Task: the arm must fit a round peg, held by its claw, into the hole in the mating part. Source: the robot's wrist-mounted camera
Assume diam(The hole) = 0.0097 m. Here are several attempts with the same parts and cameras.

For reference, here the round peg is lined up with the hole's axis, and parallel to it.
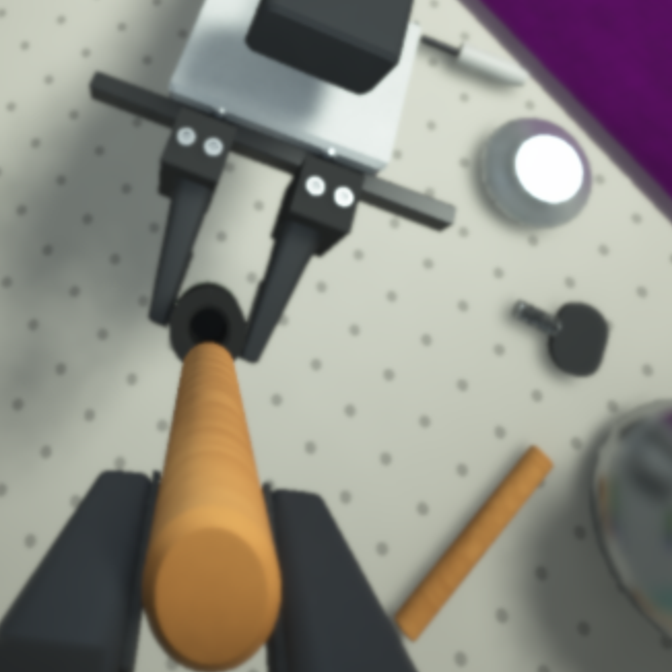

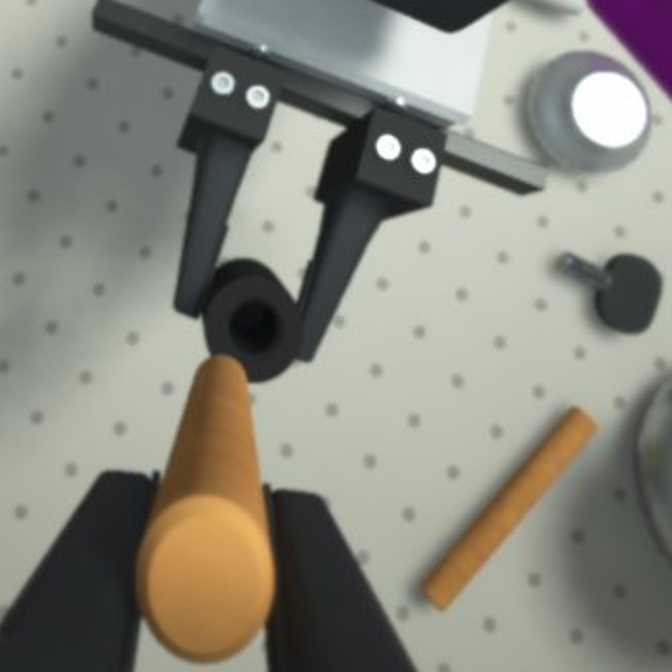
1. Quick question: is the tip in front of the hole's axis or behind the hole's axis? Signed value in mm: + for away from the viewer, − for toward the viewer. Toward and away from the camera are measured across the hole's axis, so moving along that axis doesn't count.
+2.6
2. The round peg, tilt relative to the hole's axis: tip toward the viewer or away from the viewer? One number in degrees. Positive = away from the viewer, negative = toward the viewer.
+10

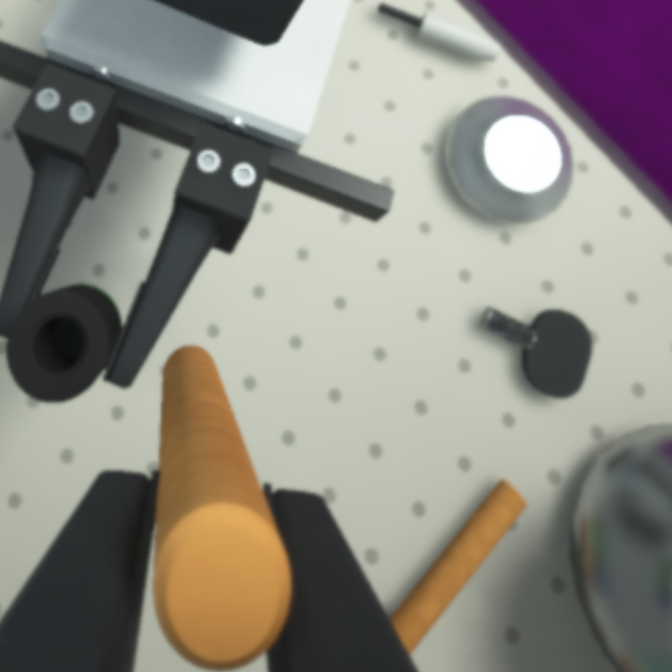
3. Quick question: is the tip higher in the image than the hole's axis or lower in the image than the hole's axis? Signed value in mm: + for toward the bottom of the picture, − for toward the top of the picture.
+2.9
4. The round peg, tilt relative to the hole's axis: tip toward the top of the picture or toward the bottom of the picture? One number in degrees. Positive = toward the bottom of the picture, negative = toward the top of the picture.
0

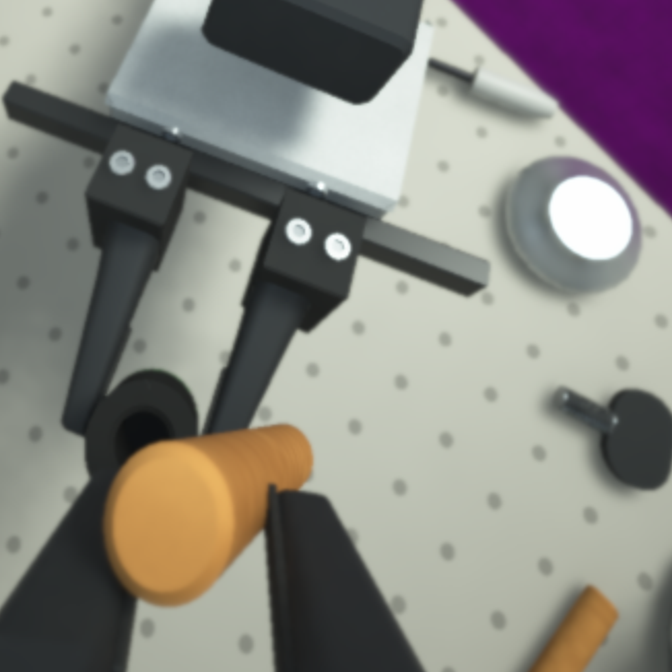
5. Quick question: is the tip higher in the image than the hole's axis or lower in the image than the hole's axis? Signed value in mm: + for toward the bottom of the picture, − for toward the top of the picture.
+1.1
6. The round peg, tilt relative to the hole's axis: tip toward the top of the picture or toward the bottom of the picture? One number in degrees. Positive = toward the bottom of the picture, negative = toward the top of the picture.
+7
